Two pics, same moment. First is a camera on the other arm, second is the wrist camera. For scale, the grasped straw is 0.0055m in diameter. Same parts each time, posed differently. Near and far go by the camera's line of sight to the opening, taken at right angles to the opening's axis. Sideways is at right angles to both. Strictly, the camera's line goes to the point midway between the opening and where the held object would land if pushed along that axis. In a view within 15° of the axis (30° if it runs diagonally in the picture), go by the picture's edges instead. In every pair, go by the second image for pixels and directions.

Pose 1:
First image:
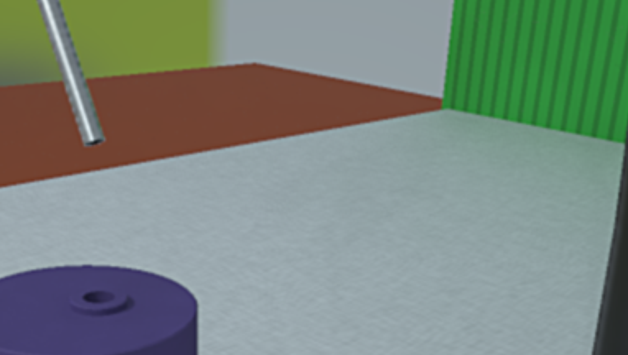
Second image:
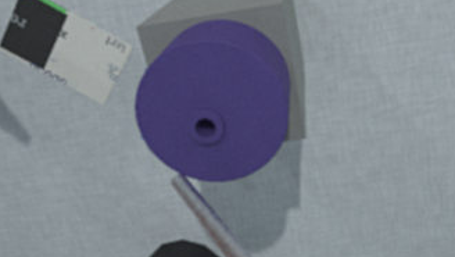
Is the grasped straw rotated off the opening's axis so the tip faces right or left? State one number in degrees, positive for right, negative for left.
-27

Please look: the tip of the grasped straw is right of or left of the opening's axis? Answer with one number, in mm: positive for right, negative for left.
-1.2
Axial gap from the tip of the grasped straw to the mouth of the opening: 43.6 mm

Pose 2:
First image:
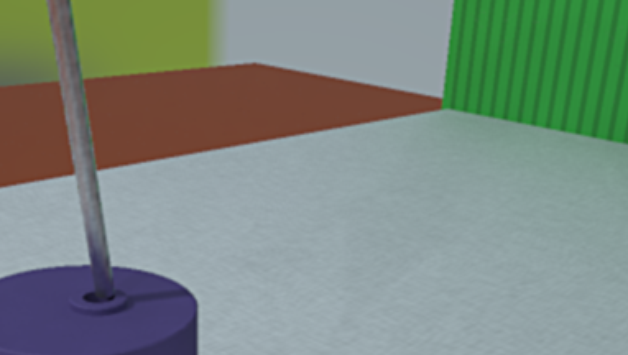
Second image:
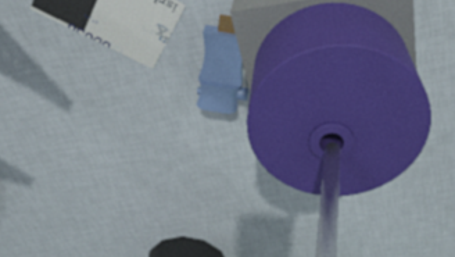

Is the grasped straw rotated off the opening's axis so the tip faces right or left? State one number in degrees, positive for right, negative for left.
5

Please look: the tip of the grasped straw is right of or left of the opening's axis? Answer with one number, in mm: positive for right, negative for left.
0.2

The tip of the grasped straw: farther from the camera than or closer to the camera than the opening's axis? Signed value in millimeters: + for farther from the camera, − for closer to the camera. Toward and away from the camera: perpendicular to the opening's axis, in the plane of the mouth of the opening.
2.2
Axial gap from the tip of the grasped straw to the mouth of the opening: 0.7 mm

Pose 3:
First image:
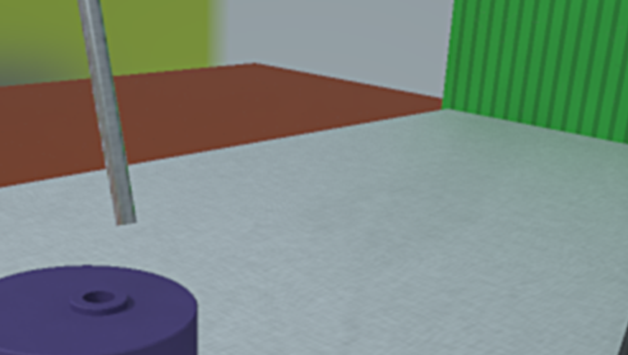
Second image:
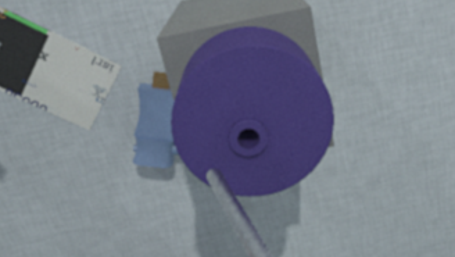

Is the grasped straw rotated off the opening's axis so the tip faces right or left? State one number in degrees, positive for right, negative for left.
-15

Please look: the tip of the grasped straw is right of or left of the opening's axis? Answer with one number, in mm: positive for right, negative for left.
-13.1

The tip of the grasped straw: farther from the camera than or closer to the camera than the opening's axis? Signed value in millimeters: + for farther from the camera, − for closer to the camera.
3.1
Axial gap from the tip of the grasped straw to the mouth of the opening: 24.6 mm

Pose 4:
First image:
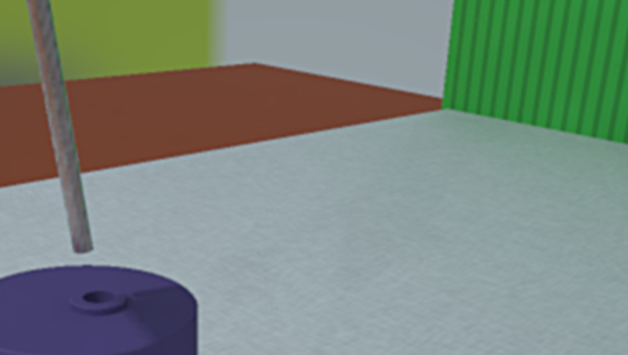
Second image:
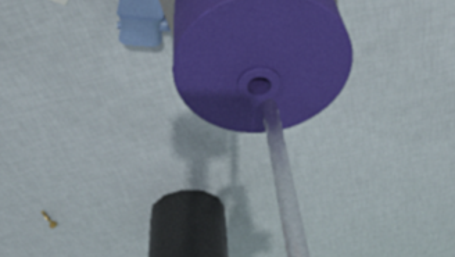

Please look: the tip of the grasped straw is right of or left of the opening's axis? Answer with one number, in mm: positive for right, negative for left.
2.3

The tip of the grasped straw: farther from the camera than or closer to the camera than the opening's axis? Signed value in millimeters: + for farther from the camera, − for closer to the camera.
-2.9
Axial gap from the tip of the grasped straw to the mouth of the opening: 13.8 mm
